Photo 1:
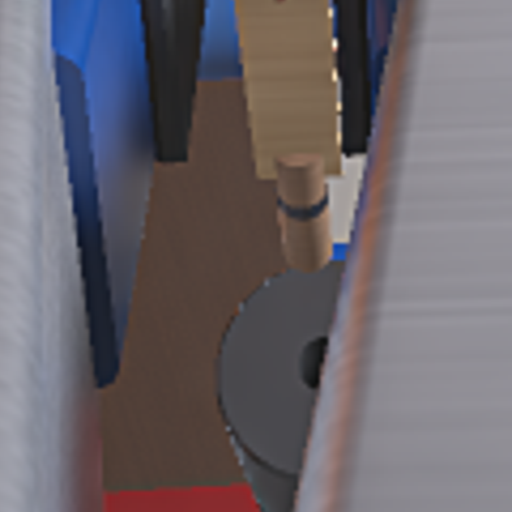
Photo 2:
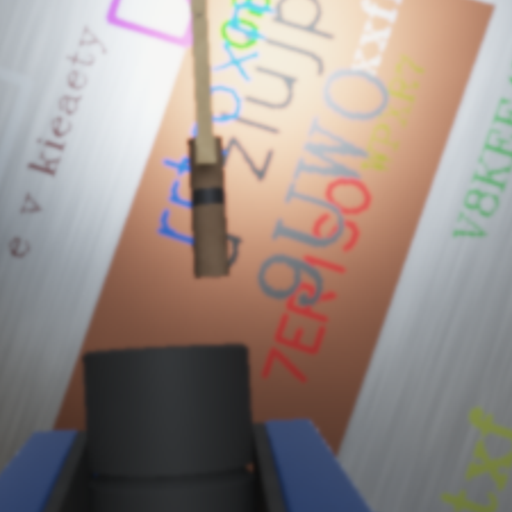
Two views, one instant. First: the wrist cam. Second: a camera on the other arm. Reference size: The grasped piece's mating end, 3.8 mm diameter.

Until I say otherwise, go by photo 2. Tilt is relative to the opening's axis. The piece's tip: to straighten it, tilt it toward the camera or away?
Toward, by 5°.
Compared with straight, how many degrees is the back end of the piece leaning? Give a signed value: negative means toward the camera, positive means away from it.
-5°
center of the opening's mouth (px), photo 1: [325, 363]
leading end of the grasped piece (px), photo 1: [308, 250]
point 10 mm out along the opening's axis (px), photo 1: [306, 298]
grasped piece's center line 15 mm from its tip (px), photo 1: [296, 137]
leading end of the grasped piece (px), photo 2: [212, 277]
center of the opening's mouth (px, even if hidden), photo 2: [165, 348]
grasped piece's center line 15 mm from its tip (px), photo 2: [204, 132]
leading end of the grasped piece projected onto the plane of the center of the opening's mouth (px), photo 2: [215, 345]
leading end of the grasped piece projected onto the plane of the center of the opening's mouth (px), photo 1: [321, 298]
